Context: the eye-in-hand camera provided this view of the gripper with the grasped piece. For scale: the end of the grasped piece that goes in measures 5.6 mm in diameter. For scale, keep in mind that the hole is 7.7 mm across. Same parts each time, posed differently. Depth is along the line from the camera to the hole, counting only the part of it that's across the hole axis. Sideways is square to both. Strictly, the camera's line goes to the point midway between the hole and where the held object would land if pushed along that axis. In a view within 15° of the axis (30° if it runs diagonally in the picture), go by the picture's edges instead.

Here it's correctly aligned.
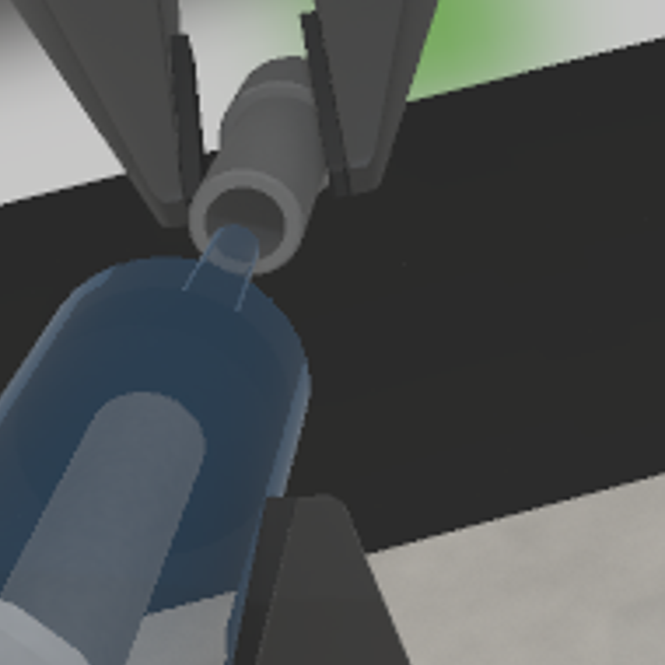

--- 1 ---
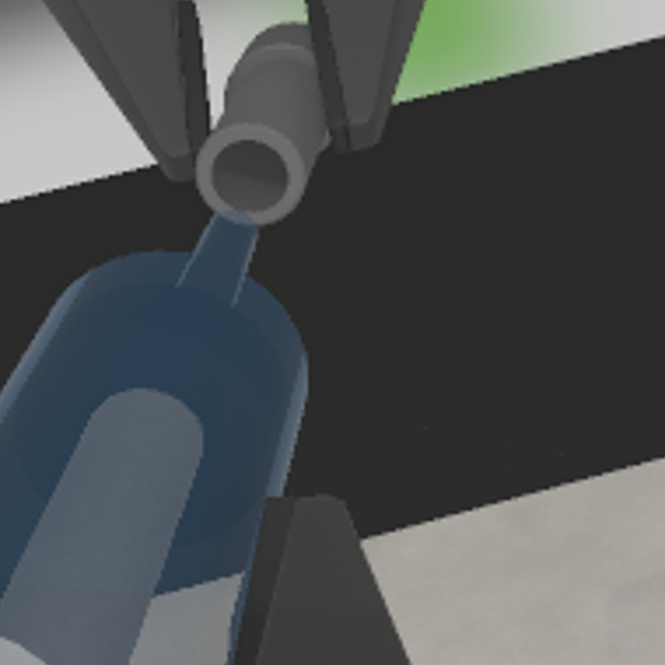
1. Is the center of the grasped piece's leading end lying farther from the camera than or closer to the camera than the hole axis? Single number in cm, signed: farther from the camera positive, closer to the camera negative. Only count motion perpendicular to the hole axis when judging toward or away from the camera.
+0.02
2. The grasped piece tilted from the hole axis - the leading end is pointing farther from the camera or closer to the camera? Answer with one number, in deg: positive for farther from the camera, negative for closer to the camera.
-2
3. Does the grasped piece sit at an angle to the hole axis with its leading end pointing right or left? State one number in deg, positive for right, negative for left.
-1
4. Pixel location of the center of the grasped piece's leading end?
(233, 231)
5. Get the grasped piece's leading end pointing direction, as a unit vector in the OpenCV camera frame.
[-0.01, -0.34, 0.94]

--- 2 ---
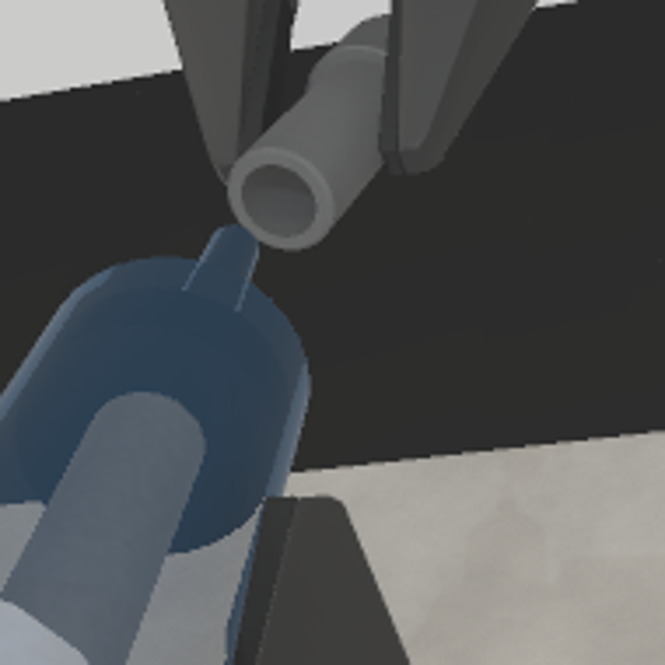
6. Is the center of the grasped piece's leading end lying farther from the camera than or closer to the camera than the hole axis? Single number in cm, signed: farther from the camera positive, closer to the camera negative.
+0.23
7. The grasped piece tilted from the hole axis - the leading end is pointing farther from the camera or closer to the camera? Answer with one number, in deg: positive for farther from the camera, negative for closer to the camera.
+14
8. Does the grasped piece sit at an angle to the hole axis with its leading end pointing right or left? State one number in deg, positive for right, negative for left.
-8
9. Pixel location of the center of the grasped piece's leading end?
(235, 247)
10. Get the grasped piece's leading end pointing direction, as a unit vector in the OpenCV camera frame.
[-0.01, -0.31, 0.95]

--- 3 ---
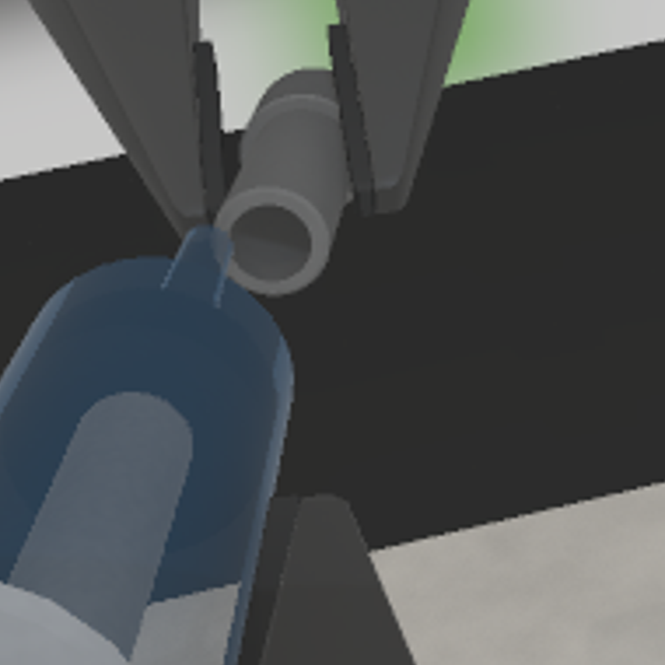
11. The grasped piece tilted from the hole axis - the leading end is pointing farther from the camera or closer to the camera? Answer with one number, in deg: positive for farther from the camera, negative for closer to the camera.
+1
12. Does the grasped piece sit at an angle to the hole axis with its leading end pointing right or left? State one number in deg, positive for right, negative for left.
-2
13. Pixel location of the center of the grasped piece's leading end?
(208, 247)
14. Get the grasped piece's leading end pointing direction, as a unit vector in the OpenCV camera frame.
[-0.05, -0.30, 0.95]
